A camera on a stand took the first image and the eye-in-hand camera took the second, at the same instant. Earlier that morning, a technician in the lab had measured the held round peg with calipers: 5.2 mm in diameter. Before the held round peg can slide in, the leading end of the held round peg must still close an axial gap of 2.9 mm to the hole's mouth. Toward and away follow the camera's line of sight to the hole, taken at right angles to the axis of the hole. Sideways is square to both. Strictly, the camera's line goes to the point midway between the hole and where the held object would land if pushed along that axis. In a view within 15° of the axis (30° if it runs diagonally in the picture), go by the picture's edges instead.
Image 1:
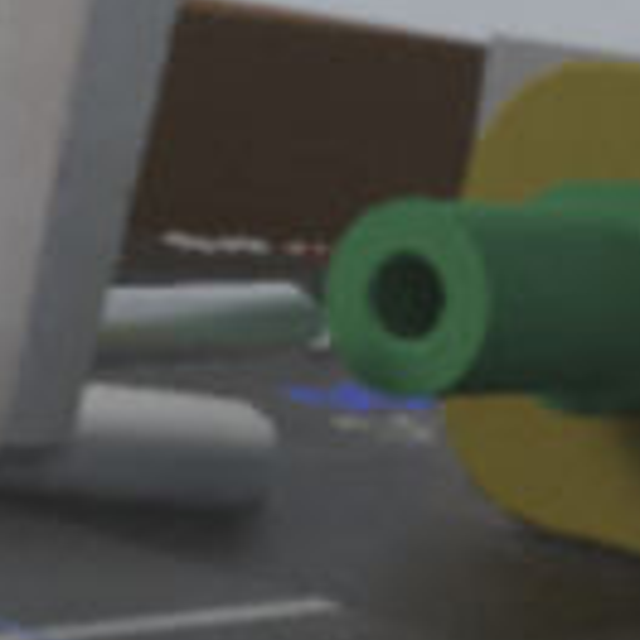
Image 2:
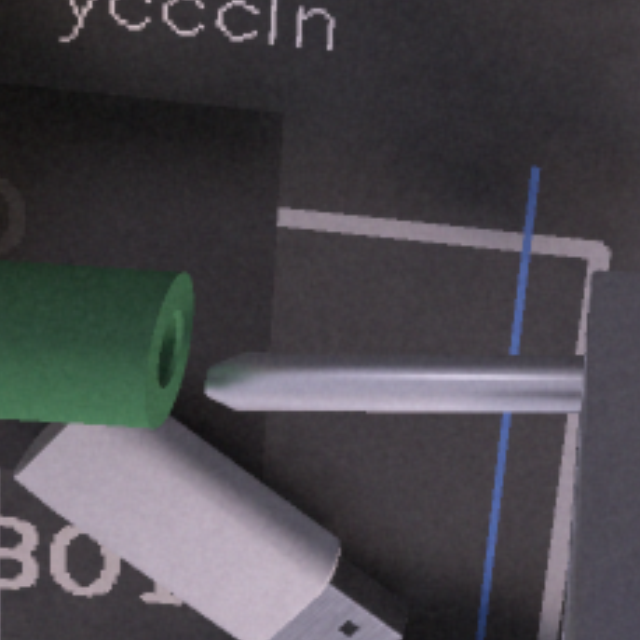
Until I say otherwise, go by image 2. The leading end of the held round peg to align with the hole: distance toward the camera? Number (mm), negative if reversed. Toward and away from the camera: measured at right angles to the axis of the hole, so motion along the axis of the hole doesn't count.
5.5
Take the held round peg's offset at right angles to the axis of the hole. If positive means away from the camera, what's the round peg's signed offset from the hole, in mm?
+5.5 mm
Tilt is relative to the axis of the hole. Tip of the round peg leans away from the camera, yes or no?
Yes
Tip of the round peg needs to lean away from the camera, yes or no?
No
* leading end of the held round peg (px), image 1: (309,321)
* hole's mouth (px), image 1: (405,299)
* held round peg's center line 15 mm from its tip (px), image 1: (180,327)
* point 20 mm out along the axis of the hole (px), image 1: (220,301)
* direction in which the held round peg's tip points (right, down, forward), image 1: [0.52, 0.04, 0.85]
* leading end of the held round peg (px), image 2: (209,381)
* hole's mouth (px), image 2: (170,348)
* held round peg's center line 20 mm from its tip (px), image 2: (413,382)
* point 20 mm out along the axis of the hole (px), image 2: (380,362)
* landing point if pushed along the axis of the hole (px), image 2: (180,379)
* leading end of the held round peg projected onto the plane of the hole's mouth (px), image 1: (335,320)
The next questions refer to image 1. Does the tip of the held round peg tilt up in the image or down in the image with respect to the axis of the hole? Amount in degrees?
up, 1°
